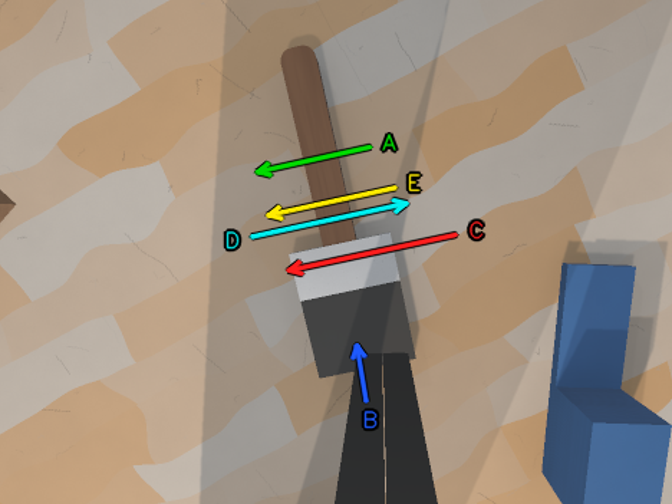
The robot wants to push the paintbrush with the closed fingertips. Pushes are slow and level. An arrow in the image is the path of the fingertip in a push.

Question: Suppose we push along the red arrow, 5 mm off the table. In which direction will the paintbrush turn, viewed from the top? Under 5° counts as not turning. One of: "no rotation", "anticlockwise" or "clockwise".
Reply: clockwise
